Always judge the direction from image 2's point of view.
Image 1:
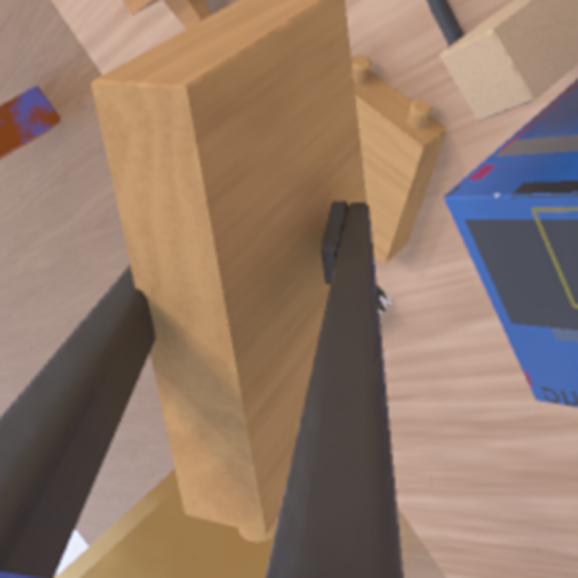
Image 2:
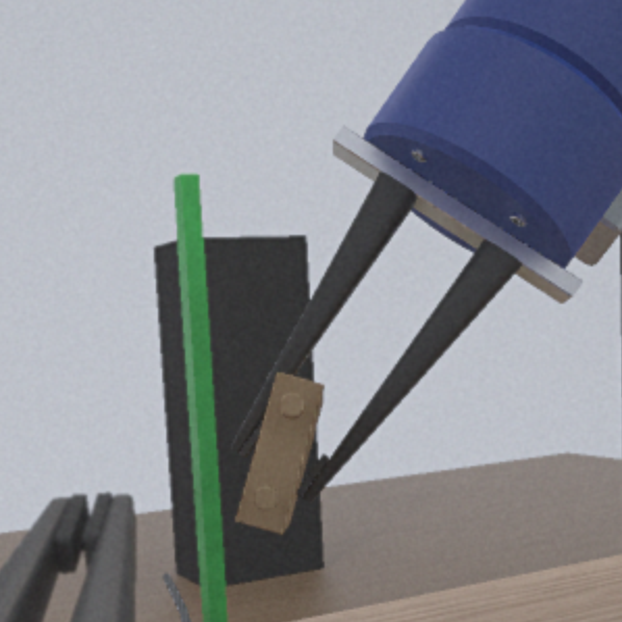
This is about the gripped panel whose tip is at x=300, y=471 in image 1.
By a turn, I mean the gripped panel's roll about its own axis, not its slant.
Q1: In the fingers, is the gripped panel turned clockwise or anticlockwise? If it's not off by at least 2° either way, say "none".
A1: Anticlockwise
